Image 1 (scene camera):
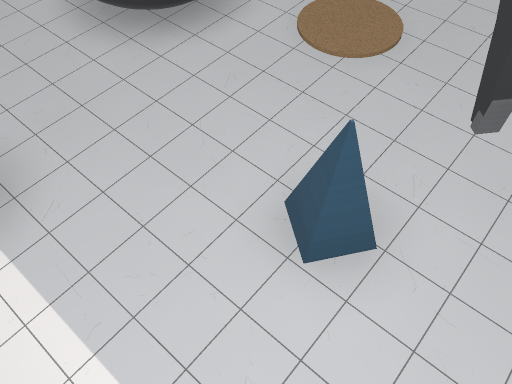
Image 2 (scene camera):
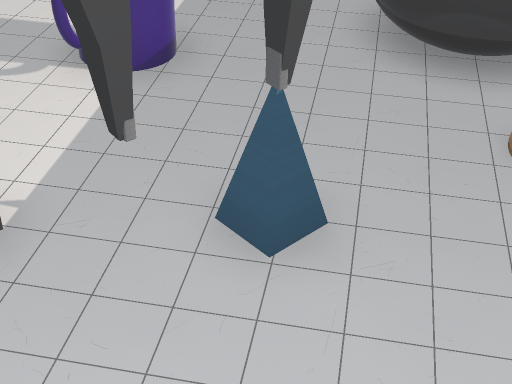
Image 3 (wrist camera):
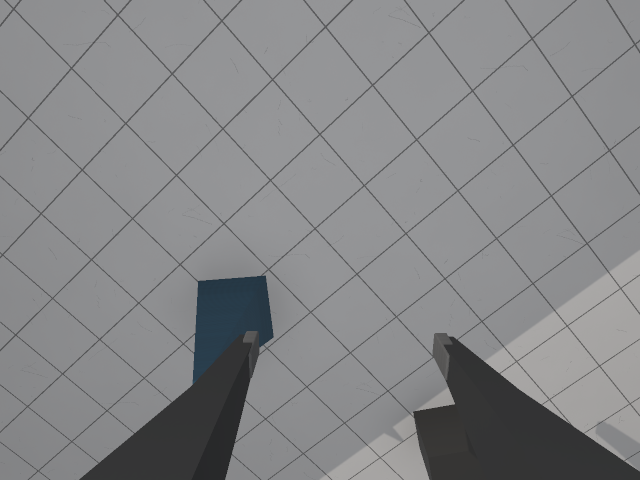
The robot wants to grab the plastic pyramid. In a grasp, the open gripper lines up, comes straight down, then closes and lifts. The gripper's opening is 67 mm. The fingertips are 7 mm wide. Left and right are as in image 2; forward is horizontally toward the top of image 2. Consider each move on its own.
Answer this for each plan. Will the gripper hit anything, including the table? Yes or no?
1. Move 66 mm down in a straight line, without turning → No
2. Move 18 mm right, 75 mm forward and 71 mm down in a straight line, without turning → Yes
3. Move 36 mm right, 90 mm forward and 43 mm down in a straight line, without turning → No
